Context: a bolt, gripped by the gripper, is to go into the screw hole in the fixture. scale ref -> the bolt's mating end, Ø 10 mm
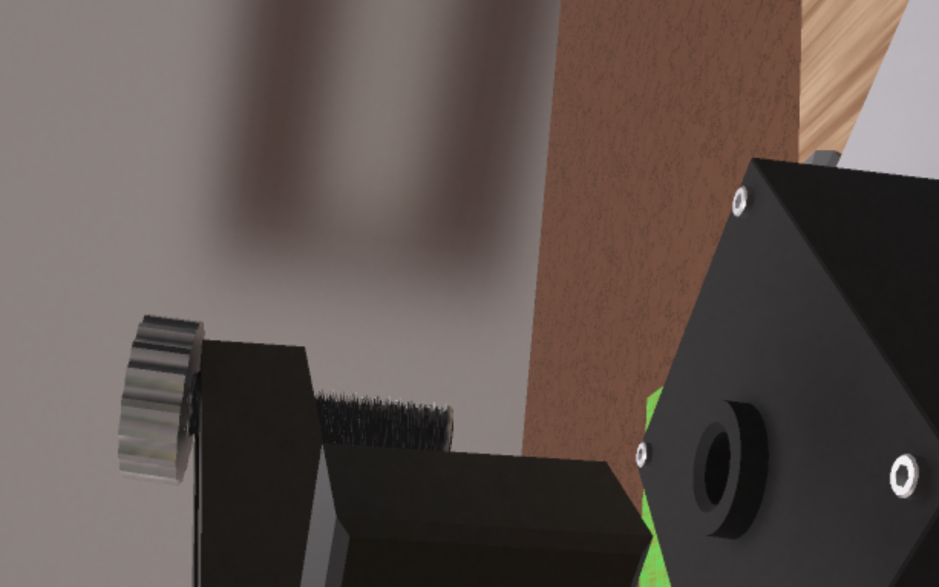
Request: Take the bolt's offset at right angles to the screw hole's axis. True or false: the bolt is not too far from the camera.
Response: True
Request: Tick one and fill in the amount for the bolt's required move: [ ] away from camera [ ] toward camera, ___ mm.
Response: Away from camera, 14.6 mm
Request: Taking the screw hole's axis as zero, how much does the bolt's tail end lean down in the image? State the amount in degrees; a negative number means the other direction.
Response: 0
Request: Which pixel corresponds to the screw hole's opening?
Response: (710, 467)
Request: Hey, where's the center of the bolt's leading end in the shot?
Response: (447, 439)
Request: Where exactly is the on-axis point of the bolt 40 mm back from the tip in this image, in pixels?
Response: (169, 400)
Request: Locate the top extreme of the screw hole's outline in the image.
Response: (715, 430)
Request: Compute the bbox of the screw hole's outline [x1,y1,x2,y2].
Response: [696, 430, 726, 503]
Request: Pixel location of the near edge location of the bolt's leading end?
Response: (452, 440)
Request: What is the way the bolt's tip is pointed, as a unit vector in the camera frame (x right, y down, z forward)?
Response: [0.99, 0.14, -0.08]
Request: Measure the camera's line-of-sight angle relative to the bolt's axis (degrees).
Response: 82°
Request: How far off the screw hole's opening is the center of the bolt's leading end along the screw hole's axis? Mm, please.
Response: 41.7 mm
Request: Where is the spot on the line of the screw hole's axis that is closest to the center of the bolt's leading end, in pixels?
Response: (435, 427)
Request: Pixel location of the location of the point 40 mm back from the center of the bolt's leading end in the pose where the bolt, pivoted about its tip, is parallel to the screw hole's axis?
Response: (169, 399)
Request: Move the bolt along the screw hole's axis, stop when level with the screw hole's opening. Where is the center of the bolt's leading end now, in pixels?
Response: (750, 483)
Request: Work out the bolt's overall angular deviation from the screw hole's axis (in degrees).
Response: 0°
